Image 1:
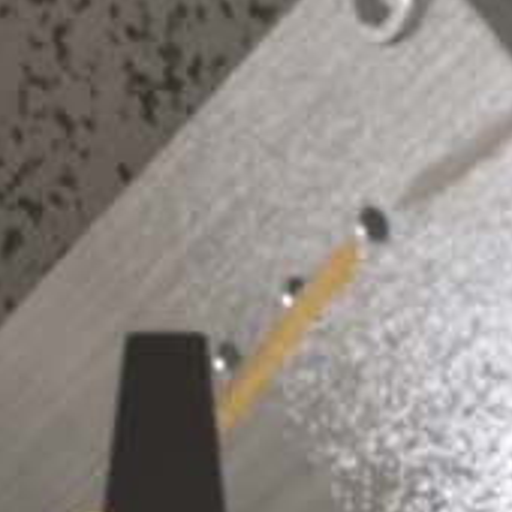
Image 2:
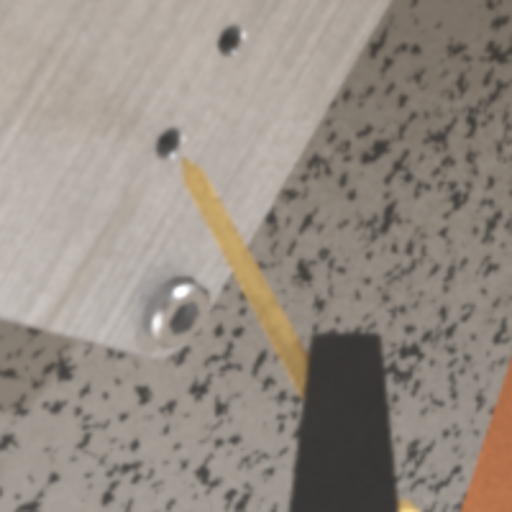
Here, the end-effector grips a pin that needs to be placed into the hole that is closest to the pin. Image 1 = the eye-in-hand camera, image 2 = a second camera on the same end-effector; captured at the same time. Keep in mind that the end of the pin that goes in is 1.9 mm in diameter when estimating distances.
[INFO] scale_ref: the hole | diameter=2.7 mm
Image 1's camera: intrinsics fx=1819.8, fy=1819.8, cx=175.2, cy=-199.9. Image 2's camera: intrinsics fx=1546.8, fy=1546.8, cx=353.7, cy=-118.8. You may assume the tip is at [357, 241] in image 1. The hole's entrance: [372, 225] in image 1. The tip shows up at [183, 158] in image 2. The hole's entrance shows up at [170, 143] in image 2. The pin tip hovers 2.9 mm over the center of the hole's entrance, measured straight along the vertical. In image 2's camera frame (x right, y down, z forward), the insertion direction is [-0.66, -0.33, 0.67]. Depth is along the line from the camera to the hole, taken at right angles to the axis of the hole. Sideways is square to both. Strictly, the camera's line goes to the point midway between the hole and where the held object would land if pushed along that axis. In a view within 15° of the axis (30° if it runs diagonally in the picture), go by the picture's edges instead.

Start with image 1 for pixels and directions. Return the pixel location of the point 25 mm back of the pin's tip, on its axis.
[240, 387]

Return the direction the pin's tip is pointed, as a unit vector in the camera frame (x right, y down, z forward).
[0.39, -0.16, 0.91]

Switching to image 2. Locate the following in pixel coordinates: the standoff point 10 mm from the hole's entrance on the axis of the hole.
[238, 194]

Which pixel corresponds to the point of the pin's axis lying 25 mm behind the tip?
[283, 338]

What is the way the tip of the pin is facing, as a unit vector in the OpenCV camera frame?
[-0.39, -0.39, 0.84]

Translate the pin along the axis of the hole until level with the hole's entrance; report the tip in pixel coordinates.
[164, 144]

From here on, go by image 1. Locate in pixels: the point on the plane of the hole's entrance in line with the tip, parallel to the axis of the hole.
[379, 230]

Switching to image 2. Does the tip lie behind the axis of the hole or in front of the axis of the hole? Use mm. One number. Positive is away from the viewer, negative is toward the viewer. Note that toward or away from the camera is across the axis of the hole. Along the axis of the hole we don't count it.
-0.5

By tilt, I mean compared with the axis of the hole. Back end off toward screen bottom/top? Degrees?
Toward screen bottom, 14°

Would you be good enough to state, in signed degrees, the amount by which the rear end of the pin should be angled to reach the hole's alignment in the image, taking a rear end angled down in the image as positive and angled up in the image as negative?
-14°

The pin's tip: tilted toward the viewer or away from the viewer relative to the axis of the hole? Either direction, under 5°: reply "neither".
away

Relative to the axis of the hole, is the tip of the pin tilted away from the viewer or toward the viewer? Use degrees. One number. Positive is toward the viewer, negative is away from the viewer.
-12
